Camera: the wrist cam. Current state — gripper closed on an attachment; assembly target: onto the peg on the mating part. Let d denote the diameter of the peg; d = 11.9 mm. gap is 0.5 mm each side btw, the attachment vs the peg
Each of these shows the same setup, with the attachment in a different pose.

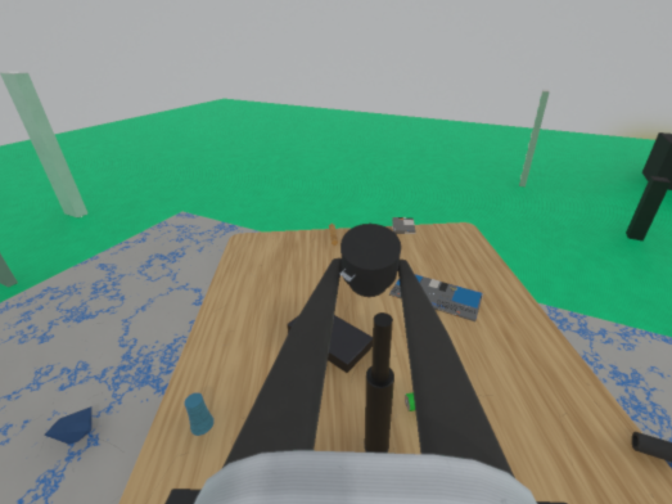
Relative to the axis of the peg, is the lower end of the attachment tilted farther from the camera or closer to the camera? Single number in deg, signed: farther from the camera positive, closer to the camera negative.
17

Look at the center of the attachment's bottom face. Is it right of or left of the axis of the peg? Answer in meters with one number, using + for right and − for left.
-0.0092

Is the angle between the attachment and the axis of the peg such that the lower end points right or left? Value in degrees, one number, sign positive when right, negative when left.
-2

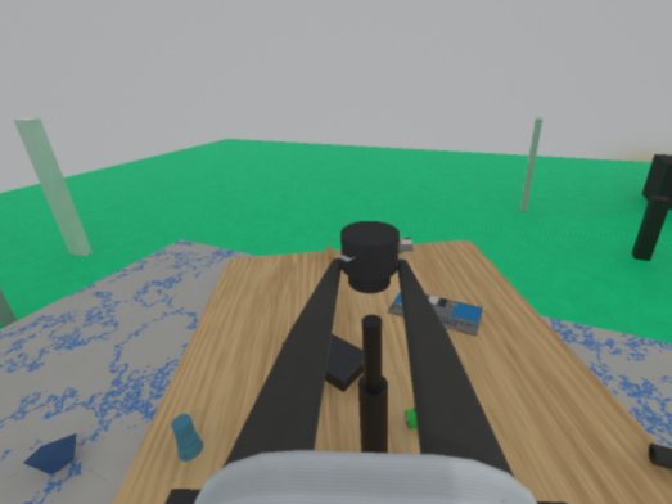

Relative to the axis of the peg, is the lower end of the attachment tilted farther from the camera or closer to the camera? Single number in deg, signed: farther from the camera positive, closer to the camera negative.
0

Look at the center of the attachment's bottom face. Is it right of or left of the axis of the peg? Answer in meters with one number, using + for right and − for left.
-0.0010

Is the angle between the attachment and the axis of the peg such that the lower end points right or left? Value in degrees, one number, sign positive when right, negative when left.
-2

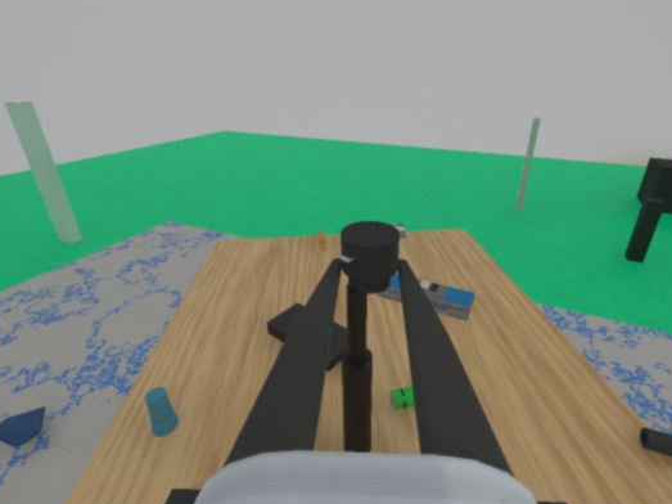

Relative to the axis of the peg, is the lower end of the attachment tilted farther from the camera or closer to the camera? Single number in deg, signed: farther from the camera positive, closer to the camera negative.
1

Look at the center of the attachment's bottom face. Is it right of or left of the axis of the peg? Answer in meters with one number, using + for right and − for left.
0.0070

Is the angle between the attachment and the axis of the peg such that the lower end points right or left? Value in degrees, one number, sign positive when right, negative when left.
0

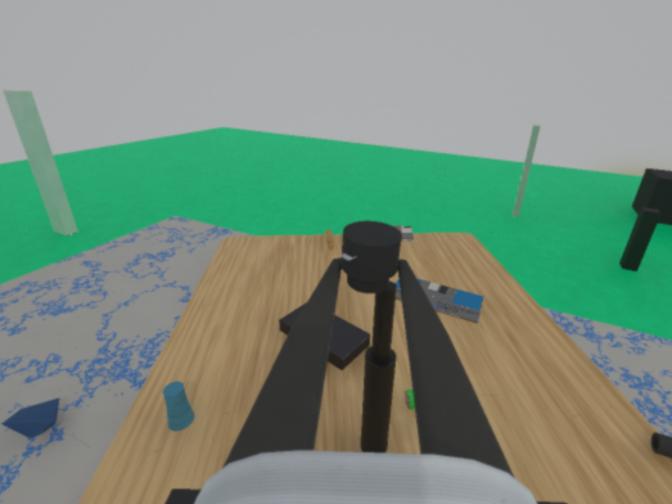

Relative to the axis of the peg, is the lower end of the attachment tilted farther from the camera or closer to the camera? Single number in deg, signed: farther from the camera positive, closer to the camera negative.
0

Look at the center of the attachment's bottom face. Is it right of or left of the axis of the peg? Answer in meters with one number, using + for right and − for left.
-0.0103

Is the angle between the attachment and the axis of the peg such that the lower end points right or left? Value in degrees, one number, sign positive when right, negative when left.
-2

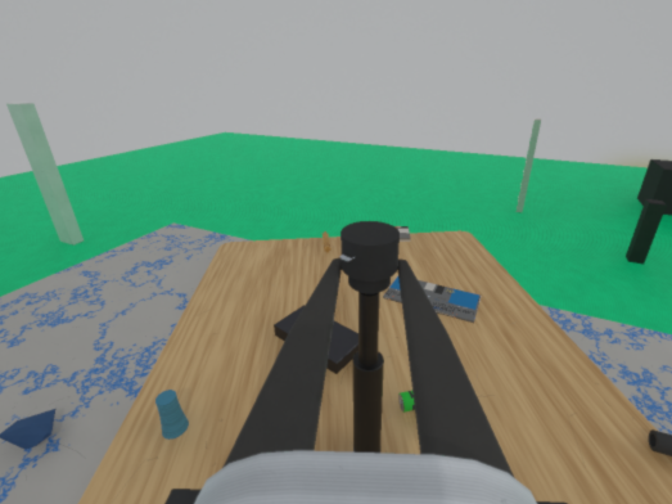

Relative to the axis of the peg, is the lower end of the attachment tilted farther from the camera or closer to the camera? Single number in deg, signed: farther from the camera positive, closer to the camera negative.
0

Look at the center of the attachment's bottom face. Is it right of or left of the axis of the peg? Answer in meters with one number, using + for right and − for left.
0.0000

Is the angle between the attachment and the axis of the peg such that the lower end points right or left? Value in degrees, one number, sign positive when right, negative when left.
0

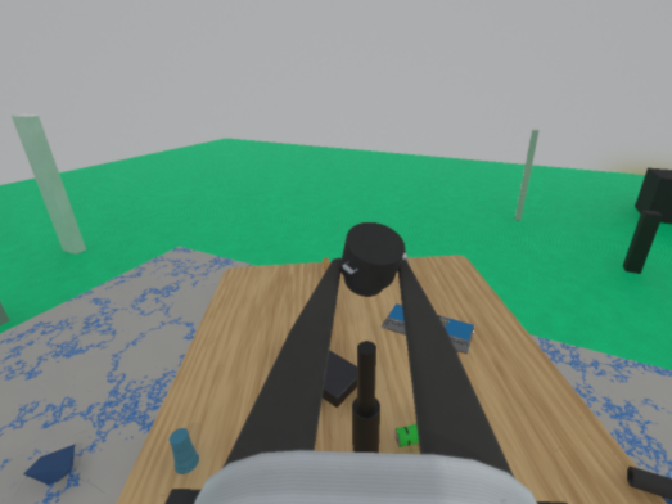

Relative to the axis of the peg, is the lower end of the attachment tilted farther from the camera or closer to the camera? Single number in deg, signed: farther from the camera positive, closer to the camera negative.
18

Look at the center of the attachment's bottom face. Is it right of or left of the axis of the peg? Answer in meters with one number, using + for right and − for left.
-0.0019

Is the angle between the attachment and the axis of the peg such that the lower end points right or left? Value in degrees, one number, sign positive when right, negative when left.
-11

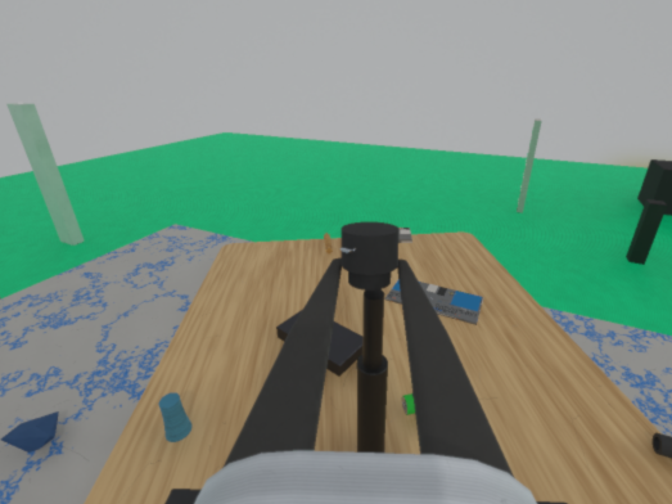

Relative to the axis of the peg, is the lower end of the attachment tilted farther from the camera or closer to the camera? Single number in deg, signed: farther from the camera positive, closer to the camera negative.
-10

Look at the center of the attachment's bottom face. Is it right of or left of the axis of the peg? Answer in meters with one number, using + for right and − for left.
-0.0026

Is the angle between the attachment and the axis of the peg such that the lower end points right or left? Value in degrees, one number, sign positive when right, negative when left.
0
